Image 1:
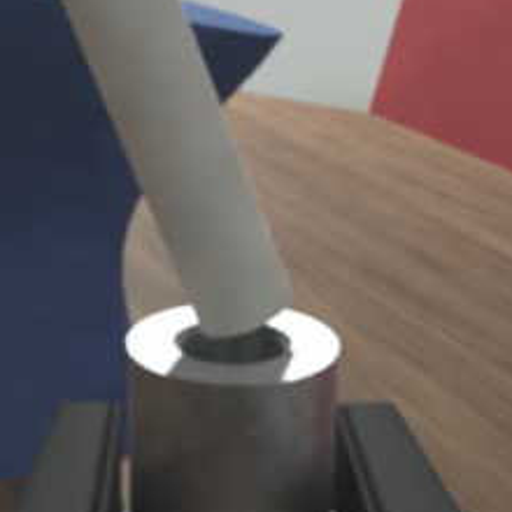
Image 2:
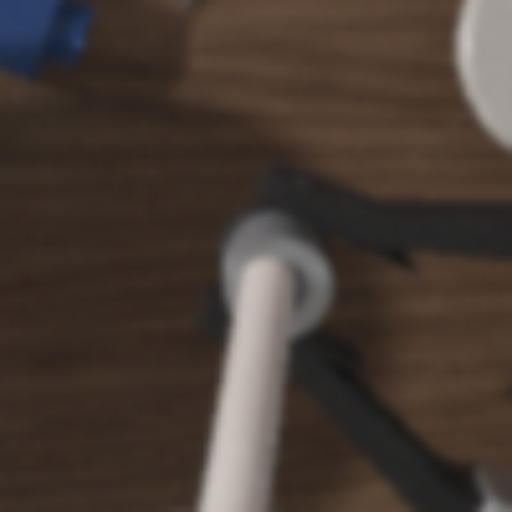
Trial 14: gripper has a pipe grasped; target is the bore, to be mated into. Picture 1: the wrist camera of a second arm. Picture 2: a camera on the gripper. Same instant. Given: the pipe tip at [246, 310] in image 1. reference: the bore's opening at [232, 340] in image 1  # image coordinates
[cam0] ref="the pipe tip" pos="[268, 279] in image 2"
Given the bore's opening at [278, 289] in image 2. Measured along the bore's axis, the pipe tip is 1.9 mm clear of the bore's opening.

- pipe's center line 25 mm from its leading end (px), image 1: [146, 62]
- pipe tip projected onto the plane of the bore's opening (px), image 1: [245, 329]
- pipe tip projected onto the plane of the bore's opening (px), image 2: [268, 276]
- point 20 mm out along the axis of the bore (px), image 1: [235, 123]
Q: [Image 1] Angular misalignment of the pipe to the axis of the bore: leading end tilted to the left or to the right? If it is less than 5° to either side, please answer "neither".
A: right
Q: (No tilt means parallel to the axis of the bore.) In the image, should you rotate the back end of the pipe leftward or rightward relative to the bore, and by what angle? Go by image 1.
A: Rightward, 21°
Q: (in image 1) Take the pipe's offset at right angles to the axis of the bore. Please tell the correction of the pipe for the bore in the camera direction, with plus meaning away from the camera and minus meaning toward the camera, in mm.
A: -2.8 mm
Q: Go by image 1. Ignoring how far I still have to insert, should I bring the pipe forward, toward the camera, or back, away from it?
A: I should bring it forward.
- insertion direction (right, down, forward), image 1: [0.00, 0.97, 0.23]
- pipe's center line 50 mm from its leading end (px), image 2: [237, 486]
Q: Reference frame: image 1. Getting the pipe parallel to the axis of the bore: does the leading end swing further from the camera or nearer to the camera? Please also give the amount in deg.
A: nearer, 4°
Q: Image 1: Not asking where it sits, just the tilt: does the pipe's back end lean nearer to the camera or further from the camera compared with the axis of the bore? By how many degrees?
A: nearer, 4°
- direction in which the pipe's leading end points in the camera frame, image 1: [0.36, 0.89, 0.26]
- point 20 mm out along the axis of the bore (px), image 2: [283, 326]
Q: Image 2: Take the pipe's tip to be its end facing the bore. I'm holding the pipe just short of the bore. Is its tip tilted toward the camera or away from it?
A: Toward the camera.
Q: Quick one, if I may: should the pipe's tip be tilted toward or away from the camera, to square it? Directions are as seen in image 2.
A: Away
